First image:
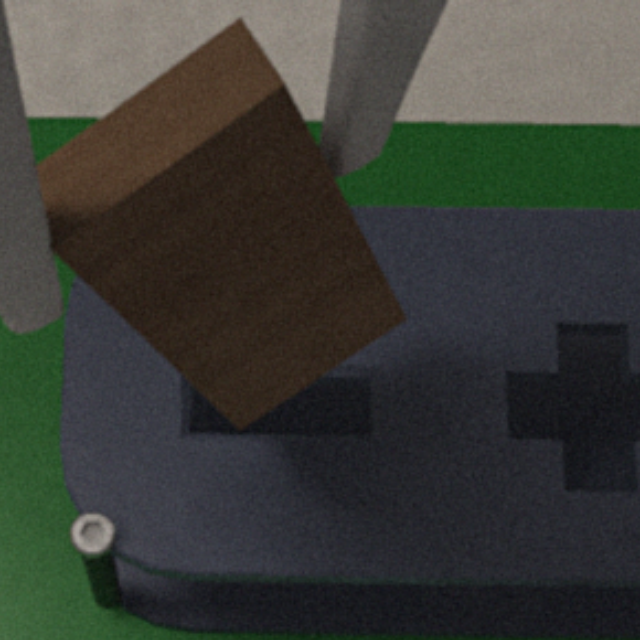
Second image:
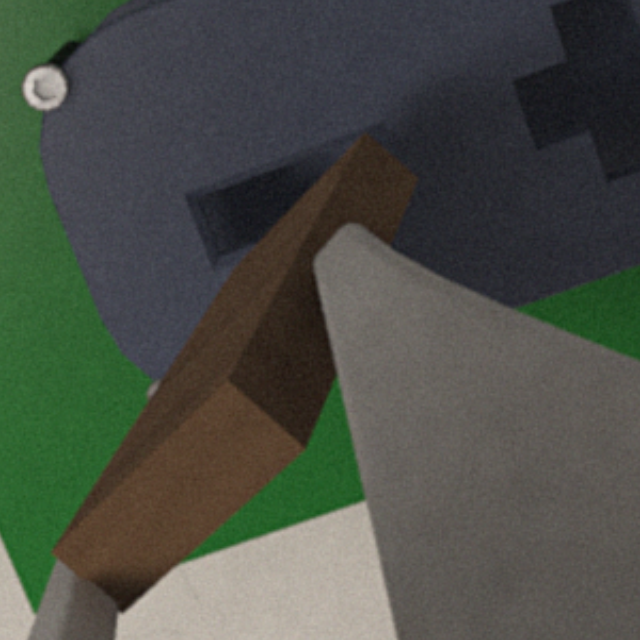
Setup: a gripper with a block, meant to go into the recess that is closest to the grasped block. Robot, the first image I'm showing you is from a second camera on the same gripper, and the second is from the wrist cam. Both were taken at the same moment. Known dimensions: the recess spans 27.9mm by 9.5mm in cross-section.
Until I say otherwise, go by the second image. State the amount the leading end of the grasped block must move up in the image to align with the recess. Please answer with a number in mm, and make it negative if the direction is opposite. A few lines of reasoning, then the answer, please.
Tip at (323, 224), recess at (298, 197)
Gap along the axis ≈ 19.5 mm
Pushed straight in, it lands at (313, 191)
Its miss has a component of 5.3 px up in the image
Scale that way ≈ 6.75 px/mm
Offset = 5.3 / 6.75 = 0.8 mm
=> -0.8
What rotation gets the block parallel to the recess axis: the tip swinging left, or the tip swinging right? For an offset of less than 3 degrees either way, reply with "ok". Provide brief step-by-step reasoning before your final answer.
Tip at (323, 224)
50 mm back along its center line: (214, 424)
If it were straight, that would be at (362, 351)
The difference has a component of 145.5 px left
At about 10.43 px/mm, that's 145.5 / 10.43 = 14.0 mm
Its back end leans asin(14.0 / 50) = 16° that way, so its tip points right
=> left
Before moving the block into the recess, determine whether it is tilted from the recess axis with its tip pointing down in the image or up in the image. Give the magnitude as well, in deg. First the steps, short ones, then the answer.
Tip at (323, 224)
50 mm back along its center line: (214, 424)
If it were straight, that would be at (362, 351)
The difference has a component of 82.4 px down in the image
At about 9.85 px/mm, that's 82.4 / 9.85 = 8.4 mm
Its back end leans asin(8.4 / 50) = 10° that way, so its tip points up in the image
=> 10 degrees up
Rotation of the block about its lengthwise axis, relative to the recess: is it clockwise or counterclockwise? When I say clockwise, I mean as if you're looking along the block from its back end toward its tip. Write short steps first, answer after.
Across its tip, its midline runs from (297, 201) to (348, 246)
Matched to the recess, that would run from (311, 193) to (334, 254)
So it's rolled about 29° counterclockwise
=> counterclockwise
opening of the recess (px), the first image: (282, 402)
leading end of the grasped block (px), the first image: (306, 350)
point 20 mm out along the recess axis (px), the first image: (291, 348)
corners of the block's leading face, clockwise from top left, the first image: (210, 380), (374, 269), (407, 319), (240, 430)
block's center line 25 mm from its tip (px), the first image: (256, 283)
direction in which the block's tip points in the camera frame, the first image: [0.32, 0.17, 0.93]
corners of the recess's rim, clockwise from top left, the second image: (196, 199), (379, 133), (401, 194), (219, 259)
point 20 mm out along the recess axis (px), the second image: (307, 231)
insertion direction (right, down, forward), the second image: [0.00, -0.20, 0.98]
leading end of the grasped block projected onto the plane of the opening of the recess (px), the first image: (296, 402)
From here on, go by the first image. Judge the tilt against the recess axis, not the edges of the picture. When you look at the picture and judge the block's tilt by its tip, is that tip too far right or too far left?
The tip is too far right.
